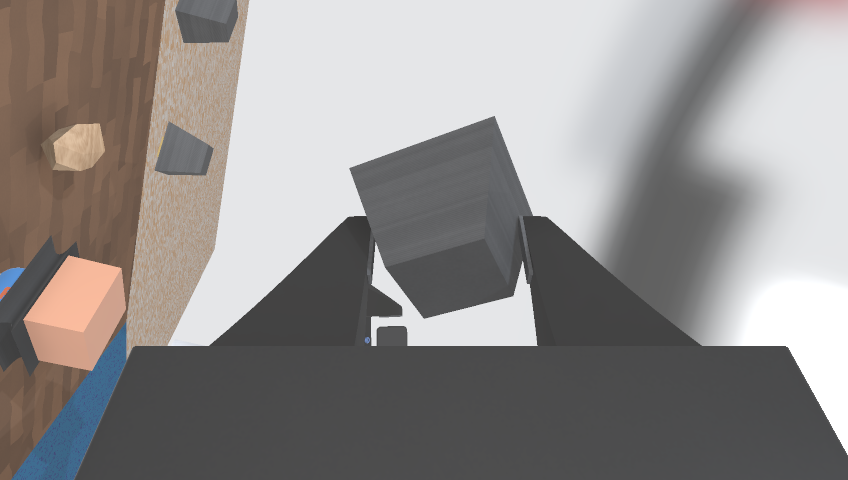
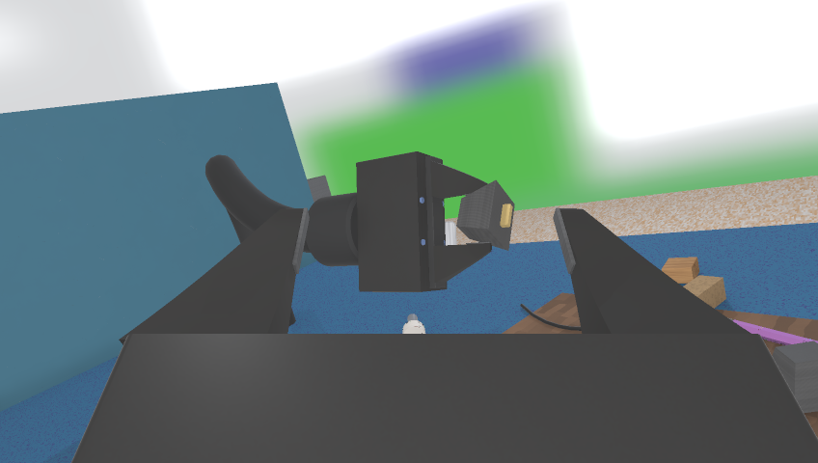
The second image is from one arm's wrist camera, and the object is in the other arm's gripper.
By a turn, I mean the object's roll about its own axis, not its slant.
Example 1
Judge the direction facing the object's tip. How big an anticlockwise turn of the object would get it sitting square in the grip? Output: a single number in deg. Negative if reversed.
23

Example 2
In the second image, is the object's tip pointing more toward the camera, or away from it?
Toward

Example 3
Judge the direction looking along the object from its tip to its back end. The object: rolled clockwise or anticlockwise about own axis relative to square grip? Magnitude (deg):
Clockwise, 23 deg

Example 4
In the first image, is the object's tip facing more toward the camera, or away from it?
Away

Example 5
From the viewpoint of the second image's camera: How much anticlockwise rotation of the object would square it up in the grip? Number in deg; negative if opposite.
23
